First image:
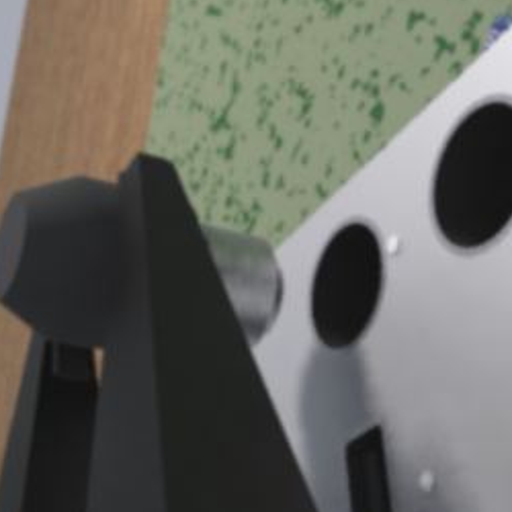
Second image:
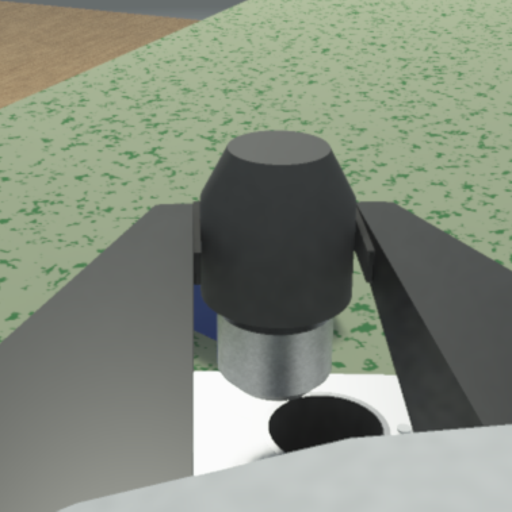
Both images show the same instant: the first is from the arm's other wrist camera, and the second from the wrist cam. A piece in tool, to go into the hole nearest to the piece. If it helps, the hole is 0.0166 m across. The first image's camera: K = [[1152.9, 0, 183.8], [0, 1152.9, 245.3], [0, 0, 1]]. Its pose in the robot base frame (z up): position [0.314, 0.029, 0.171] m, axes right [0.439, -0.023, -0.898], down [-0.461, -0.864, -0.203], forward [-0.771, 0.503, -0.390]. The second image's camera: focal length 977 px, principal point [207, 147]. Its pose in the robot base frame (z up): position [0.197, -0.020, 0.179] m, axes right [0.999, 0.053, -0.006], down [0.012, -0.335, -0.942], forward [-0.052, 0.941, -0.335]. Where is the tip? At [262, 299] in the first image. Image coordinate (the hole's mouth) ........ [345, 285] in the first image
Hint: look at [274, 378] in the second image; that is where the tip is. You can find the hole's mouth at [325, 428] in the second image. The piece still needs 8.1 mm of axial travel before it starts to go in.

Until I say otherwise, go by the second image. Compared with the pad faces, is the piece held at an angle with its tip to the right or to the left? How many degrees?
0°
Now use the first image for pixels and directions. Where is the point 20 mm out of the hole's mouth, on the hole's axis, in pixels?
[206, 254]
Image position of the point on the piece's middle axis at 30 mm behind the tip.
[45, 253]
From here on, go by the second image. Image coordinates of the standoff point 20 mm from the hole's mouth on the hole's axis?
[330, 304]
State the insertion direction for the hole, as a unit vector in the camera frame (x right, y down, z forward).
[0.01, 0.94, 0.33]
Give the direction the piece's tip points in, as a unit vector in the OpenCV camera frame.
[0.01, 0.94, 0.33]
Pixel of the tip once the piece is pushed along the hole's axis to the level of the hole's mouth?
[273, 427]
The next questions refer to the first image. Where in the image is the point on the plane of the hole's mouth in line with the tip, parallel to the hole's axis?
[314, 310]
